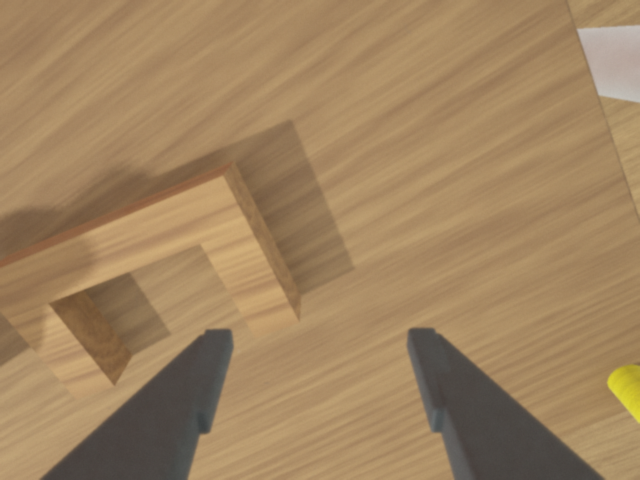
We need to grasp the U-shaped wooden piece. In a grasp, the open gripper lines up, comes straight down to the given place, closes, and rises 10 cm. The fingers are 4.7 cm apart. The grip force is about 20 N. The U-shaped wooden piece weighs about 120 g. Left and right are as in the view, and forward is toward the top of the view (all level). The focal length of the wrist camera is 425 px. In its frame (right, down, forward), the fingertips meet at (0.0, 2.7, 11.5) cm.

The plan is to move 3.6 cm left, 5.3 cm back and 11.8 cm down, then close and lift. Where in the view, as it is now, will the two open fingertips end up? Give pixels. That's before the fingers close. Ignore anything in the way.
(216, 284) and (297, 283)

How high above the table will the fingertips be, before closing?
0.7 cm

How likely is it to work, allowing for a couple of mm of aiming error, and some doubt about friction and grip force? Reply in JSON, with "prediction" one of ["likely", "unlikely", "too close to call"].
{"prediction": "too close to call"}

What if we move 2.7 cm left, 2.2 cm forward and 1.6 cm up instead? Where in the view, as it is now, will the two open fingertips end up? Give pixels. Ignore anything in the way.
(87, 302) and (304, 301)

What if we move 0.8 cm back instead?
(236, 362) and (404, 361)
